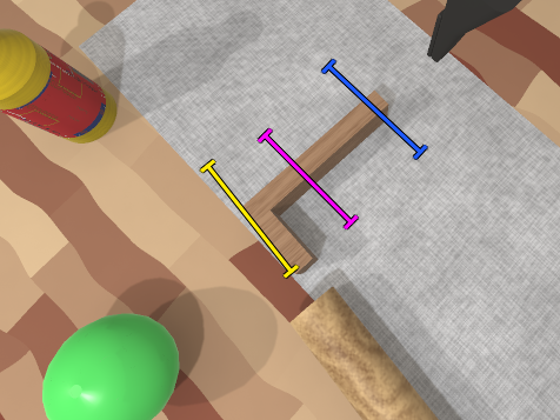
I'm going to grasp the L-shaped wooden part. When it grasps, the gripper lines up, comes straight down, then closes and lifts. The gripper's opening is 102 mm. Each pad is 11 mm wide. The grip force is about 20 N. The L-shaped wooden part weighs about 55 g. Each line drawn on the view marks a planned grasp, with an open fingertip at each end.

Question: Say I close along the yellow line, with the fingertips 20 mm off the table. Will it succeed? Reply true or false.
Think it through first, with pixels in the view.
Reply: Open fingertips: [207, 166] and [291, 271]
Way in: a finger hits the L-shaped wooden part at [293, 267].
Answer: false
